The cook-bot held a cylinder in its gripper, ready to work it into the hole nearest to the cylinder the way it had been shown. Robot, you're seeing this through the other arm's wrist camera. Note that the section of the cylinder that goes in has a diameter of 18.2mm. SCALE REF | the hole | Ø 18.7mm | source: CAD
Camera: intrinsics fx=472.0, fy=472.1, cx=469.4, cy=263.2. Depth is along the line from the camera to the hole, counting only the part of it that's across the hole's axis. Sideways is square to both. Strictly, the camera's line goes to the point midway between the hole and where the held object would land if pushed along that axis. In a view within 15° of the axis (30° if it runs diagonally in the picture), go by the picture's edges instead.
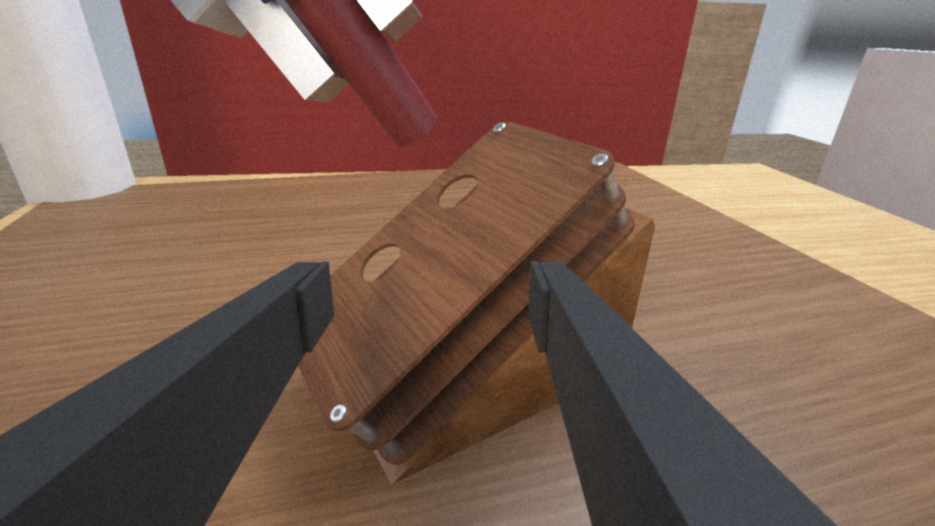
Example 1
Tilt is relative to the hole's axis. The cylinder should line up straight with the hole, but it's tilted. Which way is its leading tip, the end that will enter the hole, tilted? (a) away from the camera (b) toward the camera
b
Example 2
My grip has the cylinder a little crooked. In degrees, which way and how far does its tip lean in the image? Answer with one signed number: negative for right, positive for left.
-2°
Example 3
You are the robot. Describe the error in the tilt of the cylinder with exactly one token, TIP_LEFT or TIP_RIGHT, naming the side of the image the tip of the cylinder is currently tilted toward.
TIP_RIGHT
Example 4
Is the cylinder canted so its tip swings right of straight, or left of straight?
Right
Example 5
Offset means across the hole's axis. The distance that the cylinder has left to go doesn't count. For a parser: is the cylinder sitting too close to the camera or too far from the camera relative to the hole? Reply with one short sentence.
It is too close to the camera.
